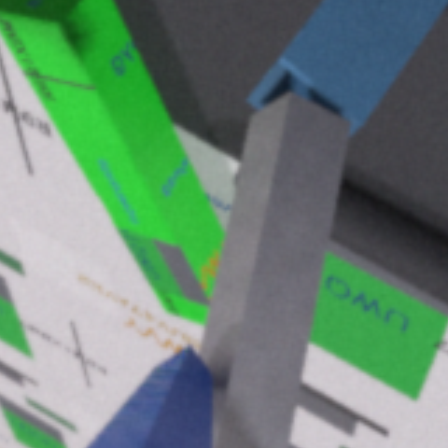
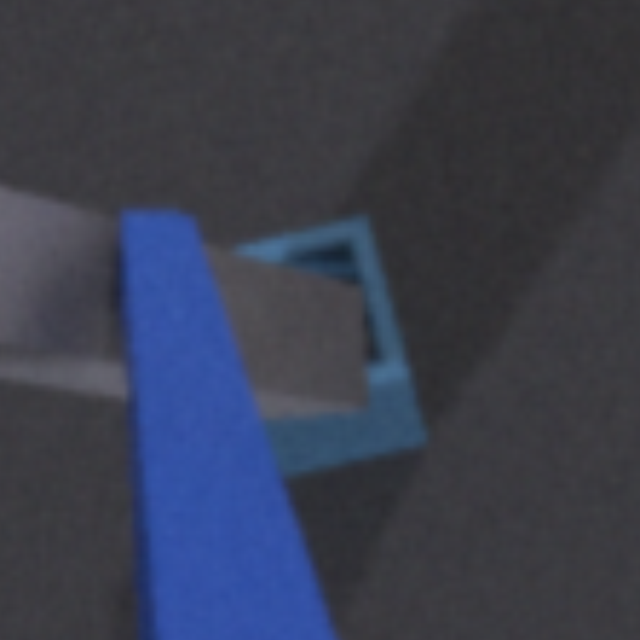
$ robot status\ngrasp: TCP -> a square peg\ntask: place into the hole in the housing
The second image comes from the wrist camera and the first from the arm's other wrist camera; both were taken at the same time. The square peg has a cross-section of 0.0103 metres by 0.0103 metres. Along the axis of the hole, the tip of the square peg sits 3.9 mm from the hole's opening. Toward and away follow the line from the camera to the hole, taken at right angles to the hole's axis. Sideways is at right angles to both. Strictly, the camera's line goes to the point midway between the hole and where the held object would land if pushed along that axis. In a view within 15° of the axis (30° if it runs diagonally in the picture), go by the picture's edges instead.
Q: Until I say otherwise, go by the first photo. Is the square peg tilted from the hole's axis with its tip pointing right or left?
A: left

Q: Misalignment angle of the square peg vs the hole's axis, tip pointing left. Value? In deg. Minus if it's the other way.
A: 21.8

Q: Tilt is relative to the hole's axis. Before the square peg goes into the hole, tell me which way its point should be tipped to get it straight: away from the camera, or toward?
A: Away

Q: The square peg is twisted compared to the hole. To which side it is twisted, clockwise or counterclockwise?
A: Clockwise

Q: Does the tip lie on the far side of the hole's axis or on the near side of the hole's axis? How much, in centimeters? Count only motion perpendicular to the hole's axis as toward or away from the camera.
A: near side, 0.42 cm

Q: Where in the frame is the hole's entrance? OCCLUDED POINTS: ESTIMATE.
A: (302, 111)

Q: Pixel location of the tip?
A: (300, 119)

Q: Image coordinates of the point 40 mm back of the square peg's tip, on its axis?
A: (244, 390)

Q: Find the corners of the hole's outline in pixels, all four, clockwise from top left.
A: (288, 72), (346, 120), (316, 148), (261, 103)

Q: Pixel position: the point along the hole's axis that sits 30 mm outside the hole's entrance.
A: (190, 264)

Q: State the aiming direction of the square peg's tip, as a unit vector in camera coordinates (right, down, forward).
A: [0.19, -0.94, 0.29]

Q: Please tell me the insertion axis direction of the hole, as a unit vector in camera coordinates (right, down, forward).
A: [0.51, -0.77, 0.38]

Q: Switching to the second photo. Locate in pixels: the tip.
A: (310, 353)

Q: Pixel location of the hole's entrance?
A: (304, 315)

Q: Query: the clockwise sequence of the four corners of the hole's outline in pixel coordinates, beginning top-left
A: (231, 271), (349, 242), (379, 360), (259, 389)

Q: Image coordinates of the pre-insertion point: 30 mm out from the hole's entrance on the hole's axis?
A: (265, 231)

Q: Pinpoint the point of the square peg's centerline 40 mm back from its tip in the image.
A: (57, 299)

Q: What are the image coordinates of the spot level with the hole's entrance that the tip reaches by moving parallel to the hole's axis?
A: (315, 362)

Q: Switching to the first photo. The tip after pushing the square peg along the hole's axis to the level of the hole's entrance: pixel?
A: (314, 100)

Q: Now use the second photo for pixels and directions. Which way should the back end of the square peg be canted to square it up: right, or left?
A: It should be canted right.

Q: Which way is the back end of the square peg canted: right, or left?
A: It's canted left.
